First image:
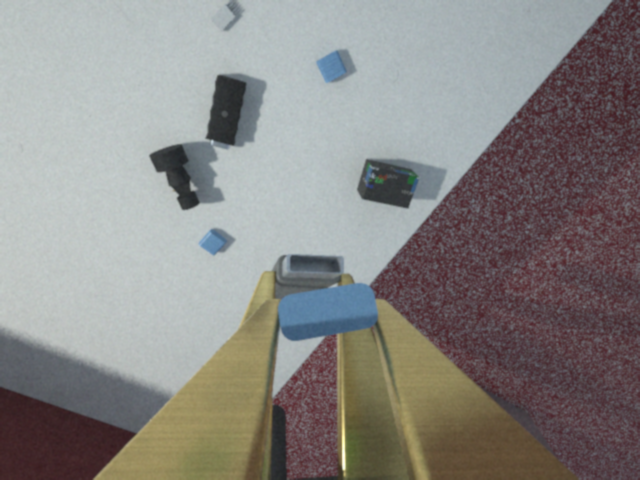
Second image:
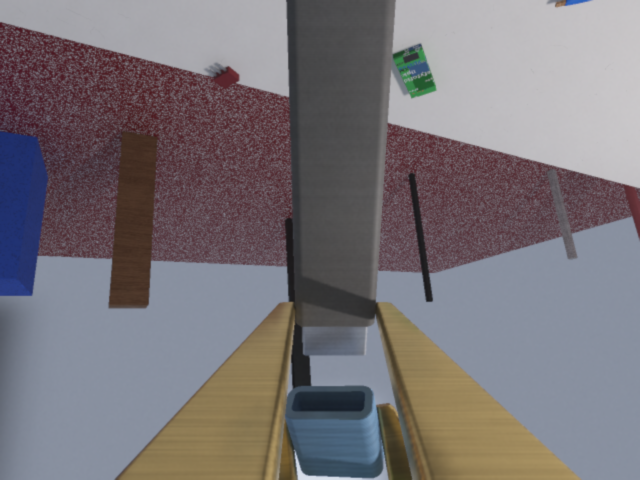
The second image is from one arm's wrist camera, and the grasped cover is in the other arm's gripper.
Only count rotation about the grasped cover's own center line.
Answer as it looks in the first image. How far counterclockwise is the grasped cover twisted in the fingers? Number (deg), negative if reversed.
10
